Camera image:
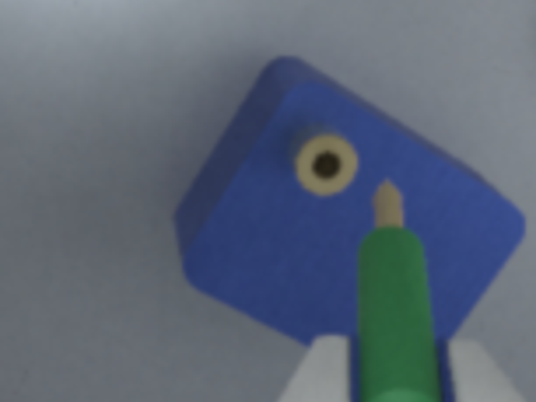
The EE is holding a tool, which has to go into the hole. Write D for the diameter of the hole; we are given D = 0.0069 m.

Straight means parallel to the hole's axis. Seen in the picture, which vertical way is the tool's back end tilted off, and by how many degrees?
Down, 7°

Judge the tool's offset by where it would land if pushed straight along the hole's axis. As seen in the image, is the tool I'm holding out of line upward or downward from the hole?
upward

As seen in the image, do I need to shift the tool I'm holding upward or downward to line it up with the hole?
downward

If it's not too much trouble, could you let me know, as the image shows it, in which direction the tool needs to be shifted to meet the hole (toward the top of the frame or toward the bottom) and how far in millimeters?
Toward the bottom of the frame, 1.5 mm

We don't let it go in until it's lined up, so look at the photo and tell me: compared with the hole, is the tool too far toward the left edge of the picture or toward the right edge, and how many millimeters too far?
Toward the right edge, 9.0 mm

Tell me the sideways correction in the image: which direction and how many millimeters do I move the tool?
Left, 9.0 mm

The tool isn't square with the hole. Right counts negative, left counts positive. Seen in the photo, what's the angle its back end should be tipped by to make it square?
-13°
